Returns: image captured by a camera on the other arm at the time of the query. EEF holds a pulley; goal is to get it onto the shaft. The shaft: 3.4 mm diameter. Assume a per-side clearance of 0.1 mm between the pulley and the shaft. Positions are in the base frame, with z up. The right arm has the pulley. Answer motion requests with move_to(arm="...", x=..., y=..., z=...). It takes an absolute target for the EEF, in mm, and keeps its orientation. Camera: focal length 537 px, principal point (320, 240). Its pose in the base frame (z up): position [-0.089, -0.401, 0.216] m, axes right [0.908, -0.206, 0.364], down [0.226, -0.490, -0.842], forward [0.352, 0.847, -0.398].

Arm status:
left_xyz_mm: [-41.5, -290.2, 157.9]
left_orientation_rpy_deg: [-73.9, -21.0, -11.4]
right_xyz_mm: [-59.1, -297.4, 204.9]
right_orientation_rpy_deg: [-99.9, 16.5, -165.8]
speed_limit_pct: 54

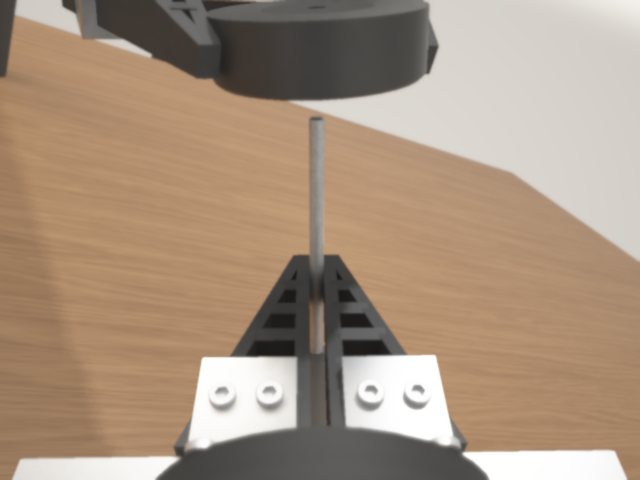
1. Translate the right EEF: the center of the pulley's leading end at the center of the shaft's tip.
move_to(arm="right", x=-56.3, y=-296.7, z=196.7)

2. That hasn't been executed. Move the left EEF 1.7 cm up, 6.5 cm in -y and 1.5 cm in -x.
move_to(arm="left", x=-56.5, y=-355.2, z=174.9)
